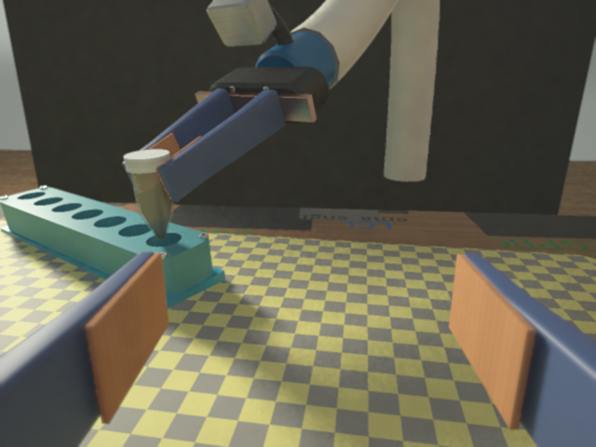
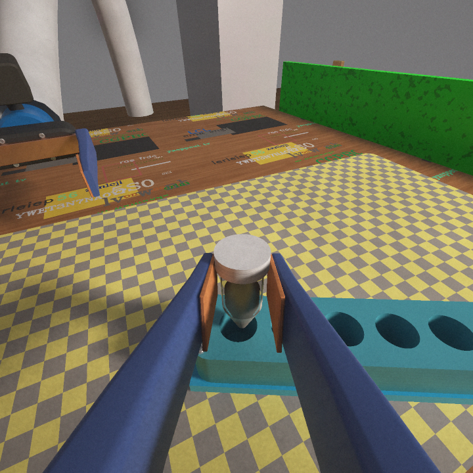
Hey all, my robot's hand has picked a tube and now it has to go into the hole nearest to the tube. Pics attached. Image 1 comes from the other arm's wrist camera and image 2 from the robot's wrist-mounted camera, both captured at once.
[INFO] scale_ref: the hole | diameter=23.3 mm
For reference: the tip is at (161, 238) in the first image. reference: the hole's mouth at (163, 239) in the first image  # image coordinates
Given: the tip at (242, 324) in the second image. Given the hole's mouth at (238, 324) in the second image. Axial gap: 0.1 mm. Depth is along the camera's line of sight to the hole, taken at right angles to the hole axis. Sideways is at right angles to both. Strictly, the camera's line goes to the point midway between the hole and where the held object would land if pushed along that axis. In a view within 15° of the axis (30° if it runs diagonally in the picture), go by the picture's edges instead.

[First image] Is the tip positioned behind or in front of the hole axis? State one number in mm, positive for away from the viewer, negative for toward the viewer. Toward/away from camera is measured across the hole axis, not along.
+2
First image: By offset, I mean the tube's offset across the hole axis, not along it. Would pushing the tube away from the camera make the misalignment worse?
Yes
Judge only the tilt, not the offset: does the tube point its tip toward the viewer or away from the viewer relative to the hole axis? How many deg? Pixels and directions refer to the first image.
0 deg
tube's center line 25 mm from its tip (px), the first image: (155, 203)
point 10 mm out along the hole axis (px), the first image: (161, 225)
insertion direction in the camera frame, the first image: [0.04, 0.92, 0.38]
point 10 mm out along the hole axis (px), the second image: (238, 313)
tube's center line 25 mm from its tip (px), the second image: (242, 296)
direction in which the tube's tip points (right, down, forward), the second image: [0.01, 0.82, 0.58]
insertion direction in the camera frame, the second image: [0.01, 0.82, 0.58]
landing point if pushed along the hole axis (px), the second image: (242, 324)
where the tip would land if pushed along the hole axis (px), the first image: (161, 238)
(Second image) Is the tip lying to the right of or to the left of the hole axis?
right
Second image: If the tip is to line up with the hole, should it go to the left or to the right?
left
